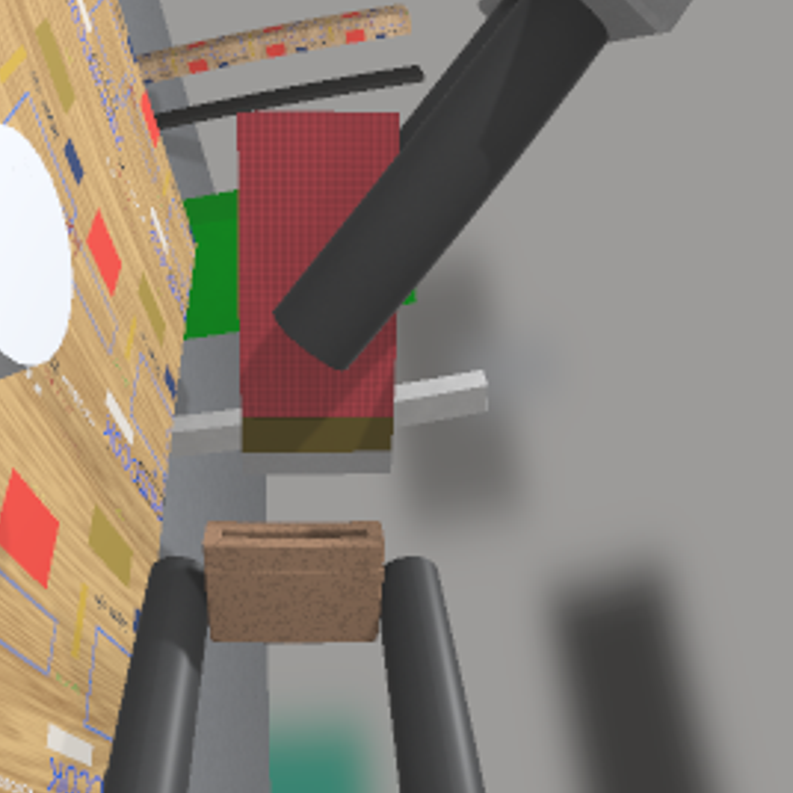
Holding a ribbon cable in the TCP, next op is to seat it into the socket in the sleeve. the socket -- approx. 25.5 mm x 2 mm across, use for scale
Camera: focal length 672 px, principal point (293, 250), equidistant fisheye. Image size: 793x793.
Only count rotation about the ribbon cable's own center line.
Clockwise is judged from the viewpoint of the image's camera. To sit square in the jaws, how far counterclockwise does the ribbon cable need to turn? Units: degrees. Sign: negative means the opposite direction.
0
